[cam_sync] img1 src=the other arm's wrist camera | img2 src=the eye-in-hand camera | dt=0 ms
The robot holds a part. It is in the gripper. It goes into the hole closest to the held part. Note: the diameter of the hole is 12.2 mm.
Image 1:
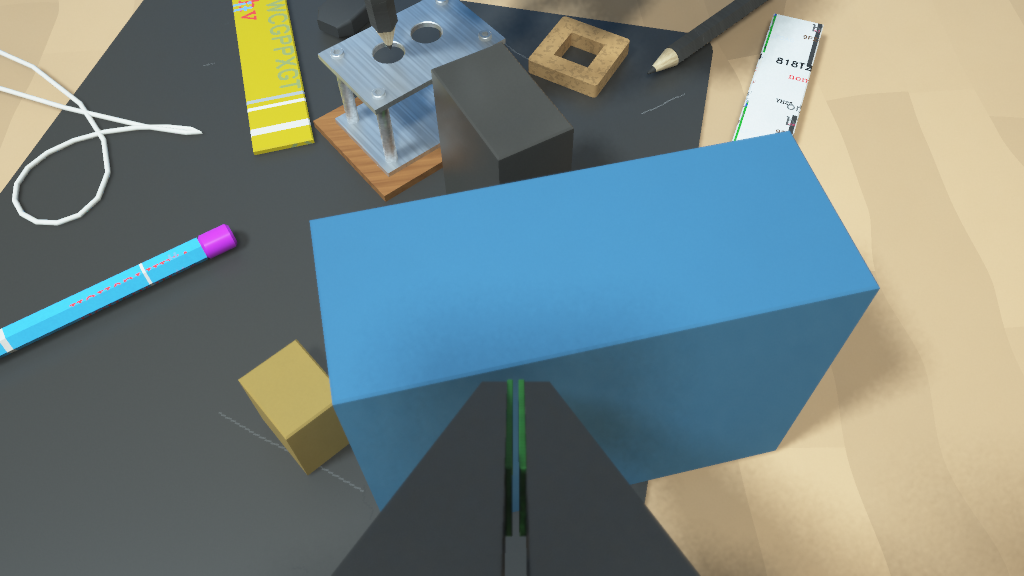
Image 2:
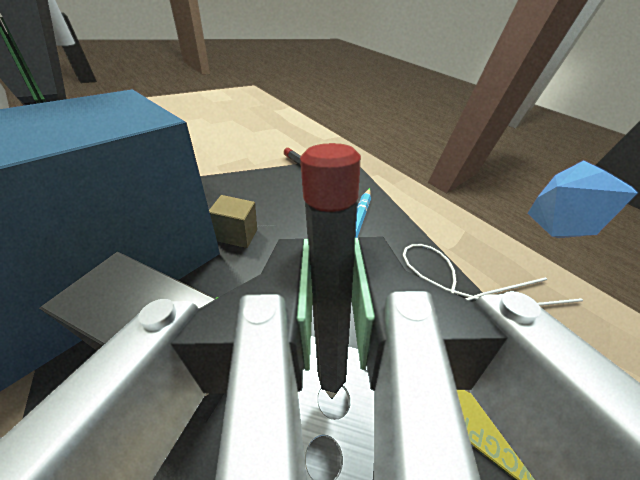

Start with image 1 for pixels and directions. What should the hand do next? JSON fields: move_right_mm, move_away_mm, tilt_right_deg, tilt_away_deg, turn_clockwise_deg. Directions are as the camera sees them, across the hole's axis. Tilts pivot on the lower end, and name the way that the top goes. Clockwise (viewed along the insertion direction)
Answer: {"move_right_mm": -0.8, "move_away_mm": 0.9, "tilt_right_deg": 2, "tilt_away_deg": 13, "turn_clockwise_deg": 0}
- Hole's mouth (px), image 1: [388, 52]
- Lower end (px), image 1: [390, 48]
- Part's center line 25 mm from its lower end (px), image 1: [380, 4]
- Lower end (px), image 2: [331, 397]
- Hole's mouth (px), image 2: [334, 399]
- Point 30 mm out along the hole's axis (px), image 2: [349, 375]
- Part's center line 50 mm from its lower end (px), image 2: [331, 312]
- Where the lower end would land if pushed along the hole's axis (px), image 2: [330, 399]
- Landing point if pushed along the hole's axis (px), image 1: [391, 53]
